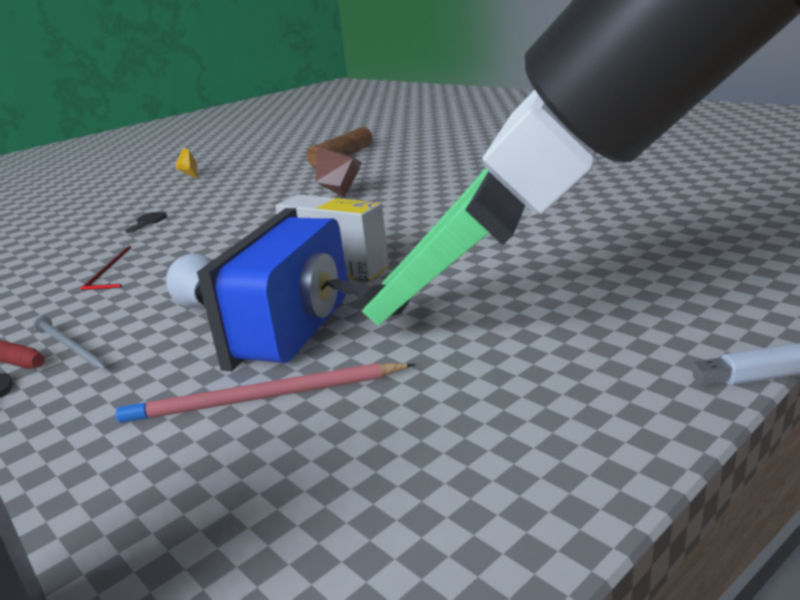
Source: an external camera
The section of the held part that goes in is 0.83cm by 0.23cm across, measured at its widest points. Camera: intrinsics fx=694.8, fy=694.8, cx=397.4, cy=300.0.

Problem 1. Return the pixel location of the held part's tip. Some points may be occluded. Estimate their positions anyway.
(328, 282)
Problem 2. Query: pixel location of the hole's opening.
(324, 285)
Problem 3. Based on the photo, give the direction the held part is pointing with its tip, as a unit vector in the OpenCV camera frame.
[-0.93, -0.27, 0.26]
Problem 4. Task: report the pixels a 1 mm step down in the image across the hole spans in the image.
2.0
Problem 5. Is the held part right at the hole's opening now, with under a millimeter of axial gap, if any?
Yes
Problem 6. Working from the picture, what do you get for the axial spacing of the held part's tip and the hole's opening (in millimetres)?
0.5
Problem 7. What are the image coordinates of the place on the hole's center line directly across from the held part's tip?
(325, 285)
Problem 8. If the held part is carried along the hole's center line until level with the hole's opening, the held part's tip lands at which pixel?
(328, 282)
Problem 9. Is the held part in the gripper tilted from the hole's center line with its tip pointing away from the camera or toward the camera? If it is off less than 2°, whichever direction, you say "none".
Toward
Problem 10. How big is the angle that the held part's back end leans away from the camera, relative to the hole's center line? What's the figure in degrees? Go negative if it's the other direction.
+3
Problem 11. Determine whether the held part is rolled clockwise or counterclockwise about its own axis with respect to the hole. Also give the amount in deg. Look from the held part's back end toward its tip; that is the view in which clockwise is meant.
Unclear from this view: somewhere between 14° clockwise and 15° counterclockwise. I'd look again from closer, or from another side.
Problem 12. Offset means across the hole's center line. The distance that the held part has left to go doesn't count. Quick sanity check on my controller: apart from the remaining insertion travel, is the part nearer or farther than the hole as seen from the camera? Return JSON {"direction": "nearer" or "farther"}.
{"direction": "farther"}
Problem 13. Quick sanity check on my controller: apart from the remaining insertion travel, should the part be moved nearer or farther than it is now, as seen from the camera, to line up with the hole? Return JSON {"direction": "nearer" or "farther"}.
{"direction": "nearer"}
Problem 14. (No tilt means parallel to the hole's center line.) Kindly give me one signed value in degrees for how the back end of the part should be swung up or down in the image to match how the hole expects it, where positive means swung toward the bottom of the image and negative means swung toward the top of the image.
-12°
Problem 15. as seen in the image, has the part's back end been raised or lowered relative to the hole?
it's been lowered.
